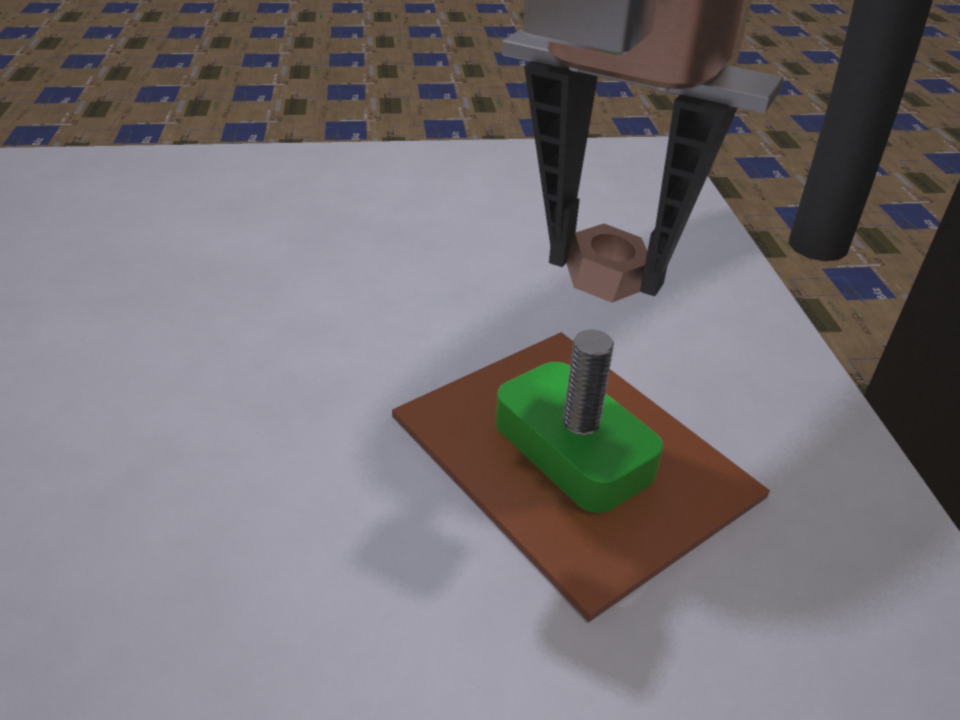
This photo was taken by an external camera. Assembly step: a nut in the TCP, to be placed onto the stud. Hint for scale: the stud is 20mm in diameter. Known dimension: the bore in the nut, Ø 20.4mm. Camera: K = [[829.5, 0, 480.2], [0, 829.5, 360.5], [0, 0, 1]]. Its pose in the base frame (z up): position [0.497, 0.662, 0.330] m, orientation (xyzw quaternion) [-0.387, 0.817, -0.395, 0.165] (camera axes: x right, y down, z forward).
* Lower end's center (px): (602, 277)
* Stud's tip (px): (594, 340)
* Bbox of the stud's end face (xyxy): [575, 329, 612, 352]
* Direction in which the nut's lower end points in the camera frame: [-0.17, 0.72, 0.68]
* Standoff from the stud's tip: 35.2 mm
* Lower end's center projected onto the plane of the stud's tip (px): (593, 337)
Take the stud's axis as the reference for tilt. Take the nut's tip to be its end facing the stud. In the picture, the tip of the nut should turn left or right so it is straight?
right
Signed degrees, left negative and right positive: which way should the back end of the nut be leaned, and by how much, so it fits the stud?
-8.2°
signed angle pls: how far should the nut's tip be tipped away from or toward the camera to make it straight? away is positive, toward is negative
-2.5°
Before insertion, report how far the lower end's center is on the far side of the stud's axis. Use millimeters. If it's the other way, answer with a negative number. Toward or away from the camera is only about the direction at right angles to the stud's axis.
2.3
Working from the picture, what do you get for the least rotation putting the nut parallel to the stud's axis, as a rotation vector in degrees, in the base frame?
[-3, 8, 0]
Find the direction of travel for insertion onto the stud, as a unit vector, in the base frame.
[0.00, 0.00, -1.00]
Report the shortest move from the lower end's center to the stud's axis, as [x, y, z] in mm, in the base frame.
[-1.9, 1.5, 0.0]
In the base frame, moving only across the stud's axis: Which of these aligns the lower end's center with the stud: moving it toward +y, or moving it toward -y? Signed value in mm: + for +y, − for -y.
1.5
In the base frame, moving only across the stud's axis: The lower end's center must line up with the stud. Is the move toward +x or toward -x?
-x
